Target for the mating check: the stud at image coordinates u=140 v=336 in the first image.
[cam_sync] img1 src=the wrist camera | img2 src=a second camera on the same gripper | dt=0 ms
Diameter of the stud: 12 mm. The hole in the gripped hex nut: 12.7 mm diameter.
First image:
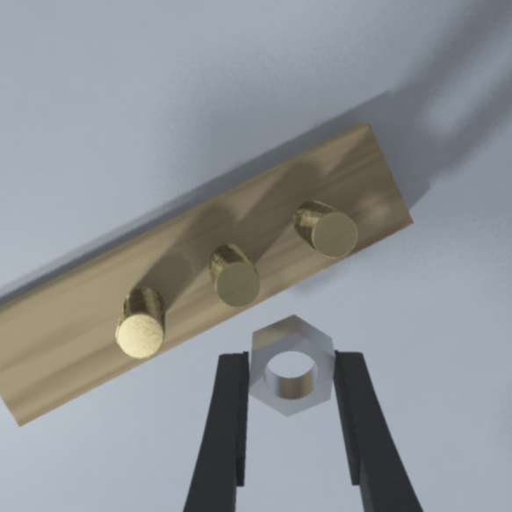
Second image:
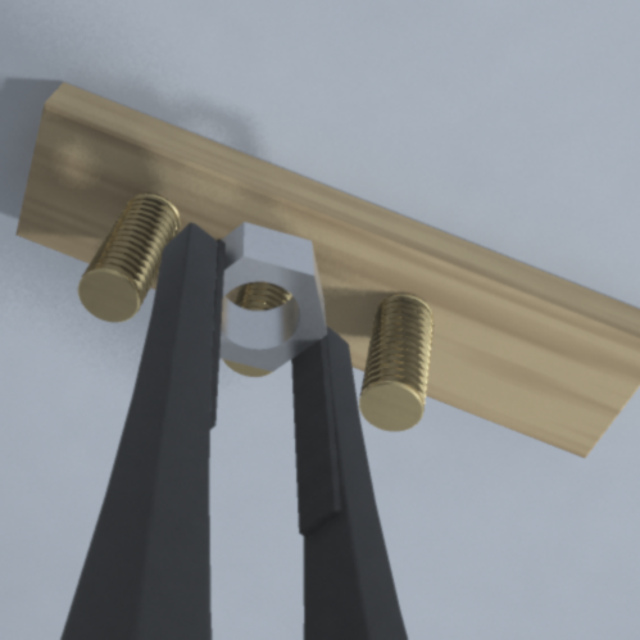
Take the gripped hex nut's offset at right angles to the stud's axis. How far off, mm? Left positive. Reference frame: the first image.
-35 mm
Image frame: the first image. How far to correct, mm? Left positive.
35 mm
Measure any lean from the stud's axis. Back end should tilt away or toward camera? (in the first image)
toward
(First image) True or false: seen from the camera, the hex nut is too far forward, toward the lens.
False
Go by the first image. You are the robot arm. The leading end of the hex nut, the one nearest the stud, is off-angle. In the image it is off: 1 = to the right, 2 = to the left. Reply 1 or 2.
1
